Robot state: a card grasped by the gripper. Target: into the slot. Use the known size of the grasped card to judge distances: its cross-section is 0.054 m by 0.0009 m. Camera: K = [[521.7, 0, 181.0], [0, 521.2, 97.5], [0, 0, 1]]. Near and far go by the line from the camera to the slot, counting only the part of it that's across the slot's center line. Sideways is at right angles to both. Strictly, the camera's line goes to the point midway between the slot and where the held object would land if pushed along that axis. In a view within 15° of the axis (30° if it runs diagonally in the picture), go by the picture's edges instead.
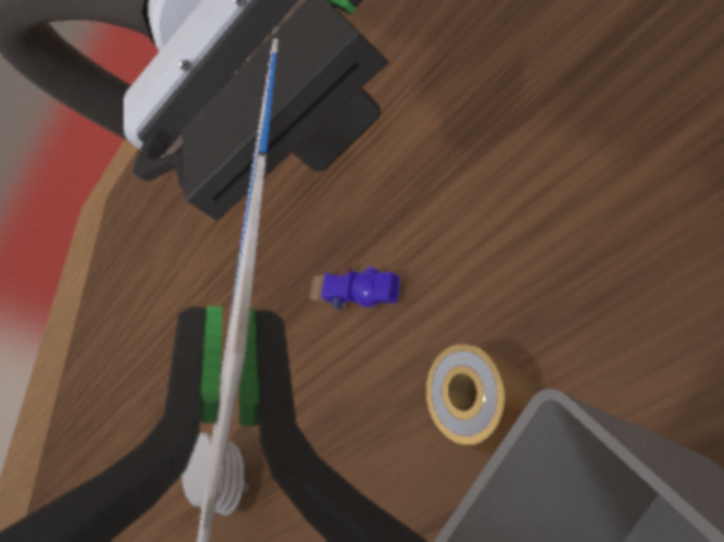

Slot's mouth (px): (281, 136)
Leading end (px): (258, 141)
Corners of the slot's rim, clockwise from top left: (213, 197), (353, 63), (358, 67), (217, 200)
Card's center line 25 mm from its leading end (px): (251, 198)
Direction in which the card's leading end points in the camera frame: [0.20, -0.40, 0.90]
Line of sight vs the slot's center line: 33 degrees
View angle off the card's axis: 28 degrees
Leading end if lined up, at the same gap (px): (288, 153)
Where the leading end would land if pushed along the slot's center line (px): (253, 124)

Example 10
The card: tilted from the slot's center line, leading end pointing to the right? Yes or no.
Yes

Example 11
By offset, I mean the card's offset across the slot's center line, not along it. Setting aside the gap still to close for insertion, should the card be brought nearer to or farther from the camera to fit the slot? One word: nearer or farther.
farther

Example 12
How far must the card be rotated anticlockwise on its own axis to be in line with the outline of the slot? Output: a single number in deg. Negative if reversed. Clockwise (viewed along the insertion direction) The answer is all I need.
-36

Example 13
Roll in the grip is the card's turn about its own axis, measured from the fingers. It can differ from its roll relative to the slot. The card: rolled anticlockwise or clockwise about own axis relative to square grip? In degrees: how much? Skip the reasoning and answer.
Clockwise, 6 degrees

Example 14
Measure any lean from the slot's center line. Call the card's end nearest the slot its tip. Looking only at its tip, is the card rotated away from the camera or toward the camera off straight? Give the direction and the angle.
Away from the camera, 7°

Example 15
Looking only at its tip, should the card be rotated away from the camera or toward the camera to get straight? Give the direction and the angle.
Toward the camera, 7°

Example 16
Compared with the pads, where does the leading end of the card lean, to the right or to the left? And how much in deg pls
Right, 6 degrees
